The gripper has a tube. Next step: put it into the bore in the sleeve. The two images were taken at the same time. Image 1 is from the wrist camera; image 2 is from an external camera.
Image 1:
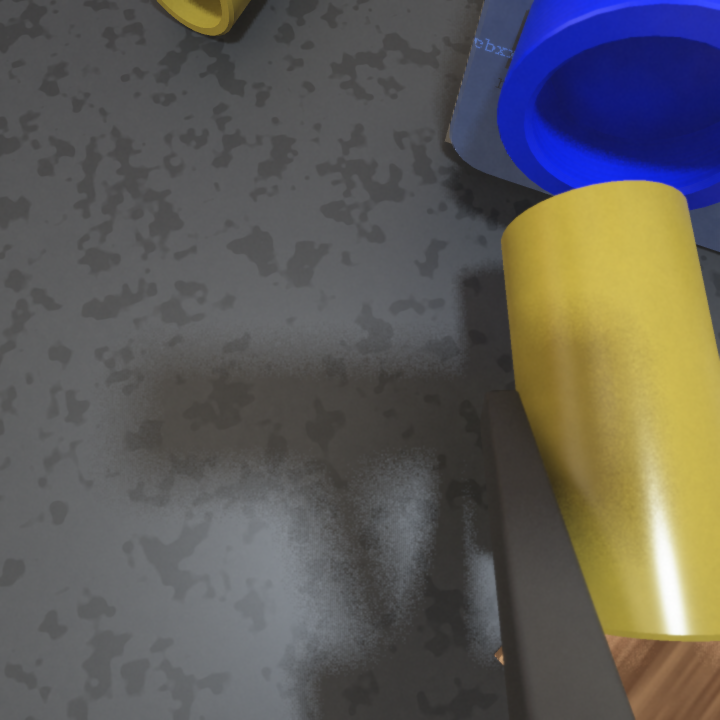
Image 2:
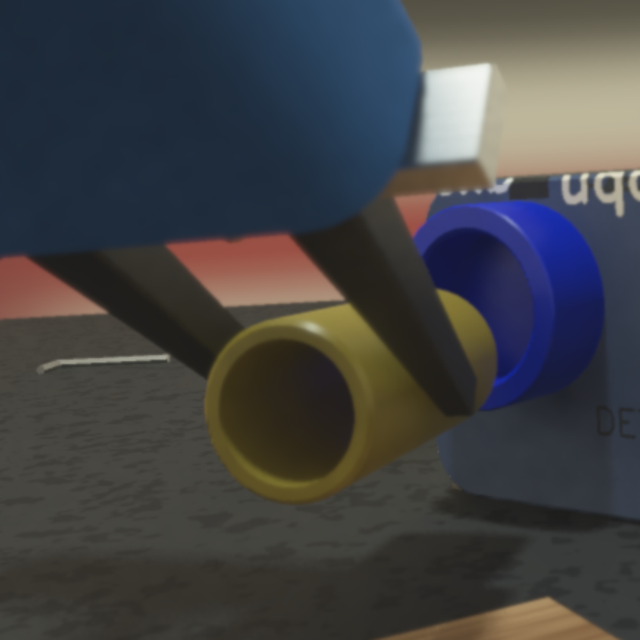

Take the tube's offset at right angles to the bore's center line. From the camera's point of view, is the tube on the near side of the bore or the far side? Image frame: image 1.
The far side.

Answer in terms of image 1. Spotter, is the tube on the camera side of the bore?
No

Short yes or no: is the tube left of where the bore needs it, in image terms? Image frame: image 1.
Yes

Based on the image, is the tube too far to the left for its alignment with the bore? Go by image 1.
Yes

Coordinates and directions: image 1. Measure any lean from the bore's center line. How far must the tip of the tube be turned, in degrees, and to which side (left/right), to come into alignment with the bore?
21 degrees, right
